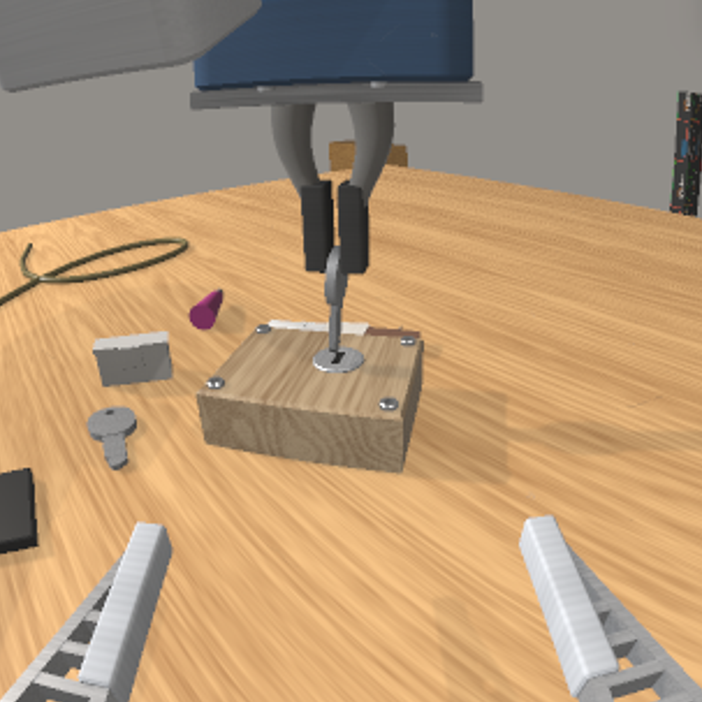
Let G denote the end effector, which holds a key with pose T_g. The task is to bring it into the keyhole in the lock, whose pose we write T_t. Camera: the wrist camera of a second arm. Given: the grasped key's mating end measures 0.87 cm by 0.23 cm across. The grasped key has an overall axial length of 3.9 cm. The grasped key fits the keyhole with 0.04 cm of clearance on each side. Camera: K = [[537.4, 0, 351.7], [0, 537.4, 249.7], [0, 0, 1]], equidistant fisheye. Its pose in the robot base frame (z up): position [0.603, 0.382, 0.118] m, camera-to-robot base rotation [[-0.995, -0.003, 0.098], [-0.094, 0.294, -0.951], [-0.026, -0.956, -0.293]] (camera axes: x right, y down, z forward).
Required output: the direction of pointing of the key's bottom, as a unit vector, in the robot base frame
[0.07, 0.00, -1.00]
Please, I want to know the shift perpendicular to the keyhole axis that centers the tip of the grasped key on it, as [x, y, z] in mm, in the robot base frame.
[-0.7, -3.8, 0.0]
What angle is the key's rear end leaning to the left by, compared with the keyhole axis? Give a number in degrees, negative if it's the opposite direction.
-4
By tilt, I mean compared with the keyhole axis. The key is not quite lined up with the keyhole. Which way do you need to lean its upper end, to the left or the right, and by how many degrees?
To the left, 4°
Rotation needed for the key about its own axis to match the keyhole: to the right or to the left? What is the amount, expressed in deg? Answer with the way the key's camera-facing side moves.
Unclear from this view: somewhere between 12 deg left and 32 deg right. A closer look or another angle would help.
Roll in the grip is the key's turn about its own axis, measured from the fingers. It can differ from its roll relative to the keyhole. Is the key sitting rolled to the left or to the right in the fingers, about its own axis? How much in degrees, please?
Unclear from this view: somewhere between 14 deg left and 30 deg right. I'd look again from closer, or from another side.
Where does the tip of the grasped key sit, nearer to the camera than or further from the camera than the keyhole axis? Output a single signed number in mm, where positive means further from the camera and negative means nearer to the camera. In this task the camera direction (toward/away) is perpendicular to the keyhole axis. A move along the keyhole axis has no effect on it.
-4
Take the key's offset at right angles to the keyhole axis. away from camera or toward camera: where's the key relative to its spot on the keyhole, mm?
toward camera, 4 mm
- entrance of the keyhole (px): (338, 357)
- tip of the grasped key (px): (334, 351)
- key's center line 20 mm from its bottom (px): (336, 299)
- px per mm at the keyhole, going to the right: 2.7
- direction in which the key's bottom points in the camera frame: [-0.05, 0.95, 0.30]
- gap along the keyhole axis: 5 mm
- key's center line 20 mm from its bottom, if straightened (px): (332, 299)
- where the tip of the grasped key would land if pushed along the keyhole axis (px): (335, 362)
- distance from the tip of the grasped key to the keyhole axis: 4 mm
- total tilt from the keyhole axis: 4 deg
